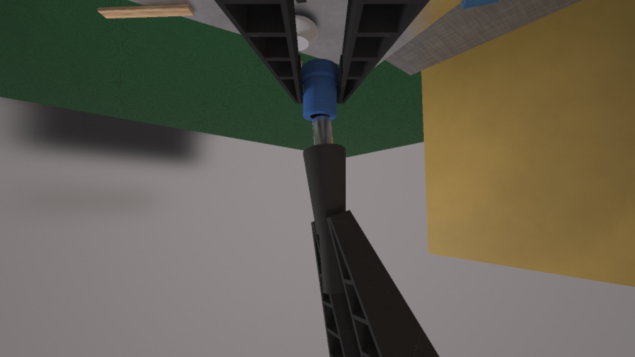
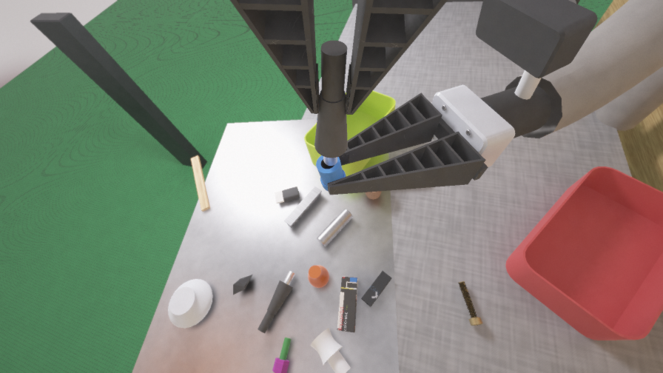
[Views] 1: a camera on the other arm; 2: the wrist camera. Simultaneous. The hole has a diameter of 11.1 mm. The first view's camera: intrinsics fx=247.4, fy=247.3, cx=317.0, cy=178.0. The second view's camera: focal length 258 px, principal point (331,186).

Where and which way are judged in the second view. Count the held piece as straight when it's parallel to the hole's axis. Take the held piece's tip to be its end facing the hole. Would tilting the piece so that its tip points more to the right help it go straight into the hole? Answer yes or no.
yes
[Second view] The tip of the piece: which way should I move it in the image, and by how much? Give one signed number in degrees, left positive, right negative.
-11°
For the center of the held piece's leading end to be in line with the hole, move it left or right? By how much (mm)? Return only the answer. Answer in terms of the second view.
2.6 mm left
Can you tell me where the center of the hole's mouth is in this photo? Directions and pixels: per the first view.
(320,116)
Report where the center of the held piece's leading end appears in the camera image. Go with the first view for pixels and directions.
(321,120)
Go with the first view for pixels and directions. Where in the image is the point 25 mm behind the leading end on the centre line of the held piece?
(325,161)
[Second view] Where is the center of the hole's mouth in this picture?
(328,163)
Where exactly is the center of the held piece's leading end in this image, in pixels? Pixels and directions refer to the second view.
(330,160)
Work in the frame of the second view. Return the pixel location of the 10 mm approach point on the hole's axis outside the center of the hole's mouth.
(325,155)
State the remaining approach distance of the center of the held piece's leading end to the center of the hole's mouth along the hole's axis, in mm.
2.7 mm
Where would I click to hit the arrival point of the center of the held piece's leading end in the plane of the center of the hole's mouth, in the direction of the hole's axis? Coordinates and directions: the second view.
(331,162)
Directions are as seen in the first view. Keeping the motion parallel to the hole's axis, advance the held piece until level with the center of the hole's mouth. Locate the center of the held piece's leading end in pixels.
(321,115)
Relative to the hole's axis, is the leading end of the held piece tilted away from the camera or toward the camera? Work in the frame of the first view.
Away
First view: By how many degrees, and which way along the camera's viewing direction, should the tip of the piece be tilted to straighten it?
11° toward the camera
